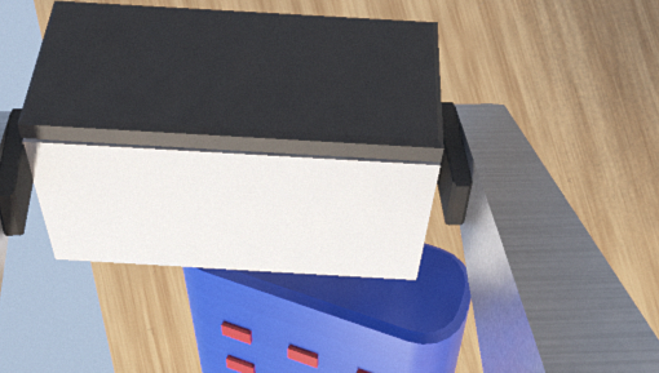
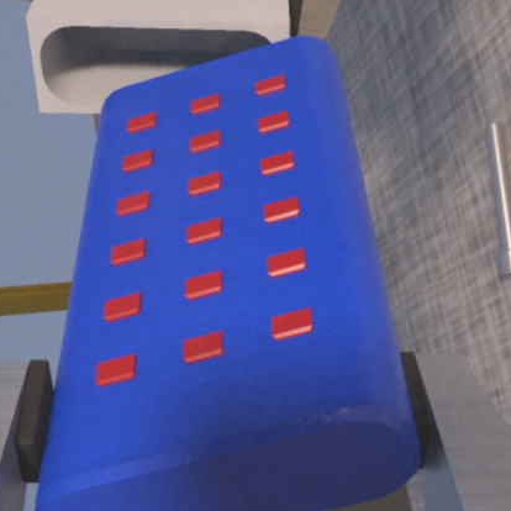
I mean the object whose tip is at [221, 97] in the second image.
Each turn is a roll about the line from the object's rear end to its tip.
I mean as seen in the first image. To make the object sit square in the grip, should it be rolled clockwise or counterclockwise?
counterclockwise
